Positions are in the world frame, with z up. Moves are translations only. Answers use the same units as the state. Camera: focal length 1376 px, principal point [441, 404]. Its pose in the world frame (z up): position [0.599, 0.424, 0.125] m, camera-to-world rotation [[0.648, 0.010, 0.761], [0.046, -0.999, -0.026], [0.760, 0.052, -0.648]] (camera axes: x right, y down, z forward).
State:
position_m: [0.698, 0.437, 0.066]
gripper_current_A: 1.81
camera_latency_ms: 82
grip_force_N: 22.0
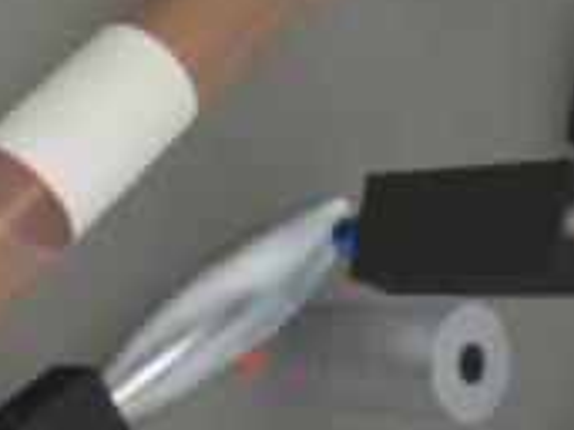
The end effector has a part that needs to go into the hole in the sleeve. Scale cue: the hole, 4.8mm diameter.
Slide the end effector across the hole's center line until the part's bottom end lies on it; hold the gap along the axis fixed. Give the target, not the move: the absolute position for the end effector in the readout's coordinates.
[0.719, 0.425, 0.066]
